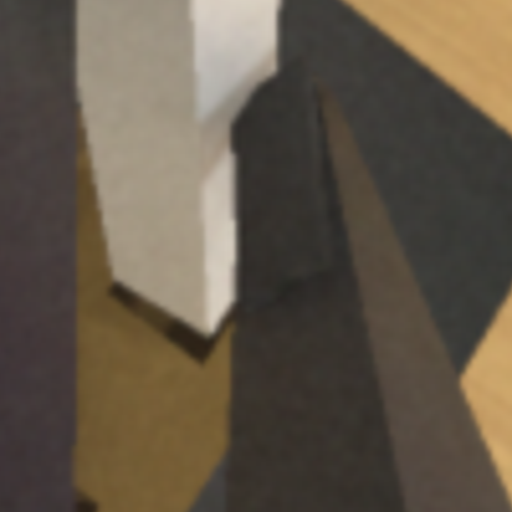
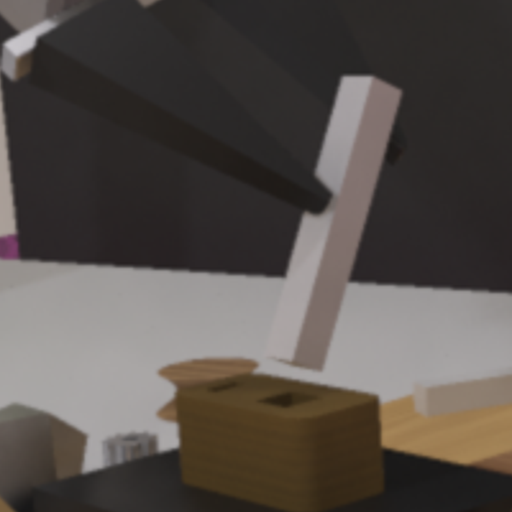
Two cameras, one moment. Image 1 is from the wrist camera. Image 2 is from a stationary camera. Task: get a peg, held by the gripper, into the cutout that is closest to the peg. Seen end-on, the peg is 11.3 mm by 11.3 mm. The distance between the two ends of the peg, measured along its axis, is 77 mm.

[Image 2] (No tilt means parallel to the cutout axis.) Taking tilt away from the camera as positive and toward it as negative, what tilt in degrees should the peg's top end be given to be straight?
-16°
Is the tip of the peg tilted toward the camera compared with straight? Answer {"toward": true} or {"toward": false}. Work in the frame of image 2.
{"toward": true}
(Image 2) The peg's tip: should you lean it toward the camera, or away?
away
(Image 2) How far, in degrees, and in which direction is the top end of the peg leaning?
20° to the right
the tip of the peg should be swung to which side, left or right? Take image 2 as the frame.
right
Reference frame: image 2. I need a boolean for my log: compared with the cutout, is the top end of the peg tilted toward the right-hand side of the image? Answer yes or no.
yes
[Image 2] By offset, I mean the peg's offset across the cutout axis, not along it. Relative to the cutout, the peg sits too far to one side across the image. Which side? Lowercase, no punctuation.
right
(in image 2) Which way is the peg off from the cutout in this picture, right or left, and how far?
Right, 1.8 mm
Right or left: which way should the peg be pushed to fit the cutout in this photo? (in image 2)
It should be pushed to the left.
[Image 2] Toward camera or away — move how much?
2.4 mm toward the camera.
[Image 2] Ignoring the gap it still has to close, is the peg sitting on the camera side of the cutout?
No
